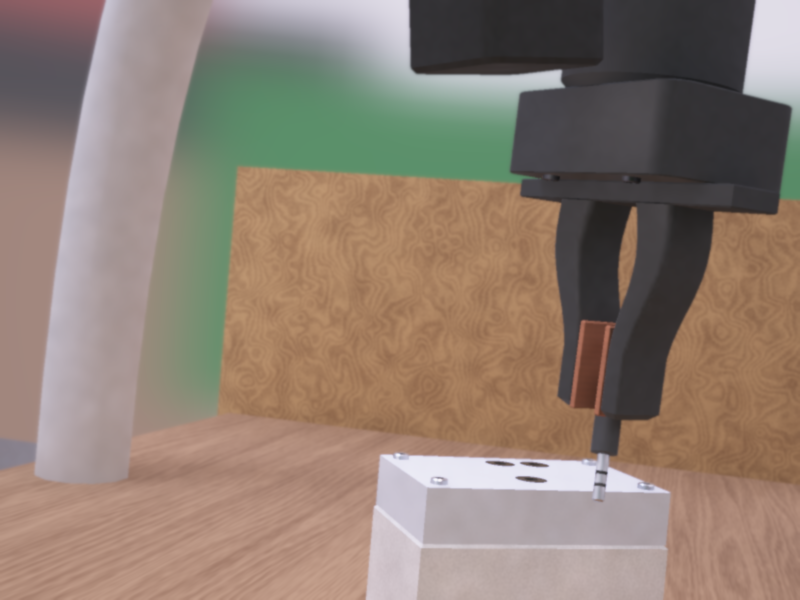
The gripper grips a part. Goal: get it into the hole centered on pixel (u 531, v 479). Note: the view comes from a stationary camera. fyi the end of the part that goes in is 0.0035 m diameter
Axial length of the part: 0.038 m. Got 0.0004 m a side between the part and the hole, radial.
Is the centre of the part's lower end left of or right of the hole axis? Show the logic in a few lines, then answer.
Tip at (598, 501), hole at (531, 479)
Gap along the axis ≈ 0.5 mm
Pushed straight in, it lands at (597, 503)
Its miss has a component of 68.3 px right
Scale that way ≈ 3.41 px/mm
Offset = 68.3 / 3.41 = 20.0 mm
So: Right
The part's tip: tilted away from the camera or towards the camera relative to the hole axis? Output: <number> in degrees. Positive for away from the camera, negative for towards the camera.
-18
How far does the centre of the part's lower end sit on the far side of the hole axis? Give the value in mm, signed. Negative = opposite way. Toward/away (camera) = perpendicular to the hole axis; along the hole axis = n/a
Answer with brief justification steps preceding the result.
Tip at (598, 501), hole at (531, 479)
Gap along the axis ≈ 0.5 mm
Pushed straight in, it lands at (597, 503)
Its miss has a component of 16.2 px towards the camera
Scale that way ≈ 0.64 px/mm
Offset = 16.2 / 0.64 = 25.3 mm
So: -25.3
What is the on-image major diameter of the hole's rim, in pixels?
14
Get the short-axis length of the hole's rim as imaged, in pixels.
2
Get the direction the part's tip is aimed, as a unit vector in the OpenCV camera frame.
[-0.17, 0.94, -0.28]
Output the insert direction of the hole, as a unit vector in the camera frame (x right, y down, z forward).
[-0.09, 1.00, 0.02]
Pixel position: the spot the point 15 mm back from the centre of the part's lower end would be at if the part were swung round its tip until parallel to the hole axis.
(602, 449)
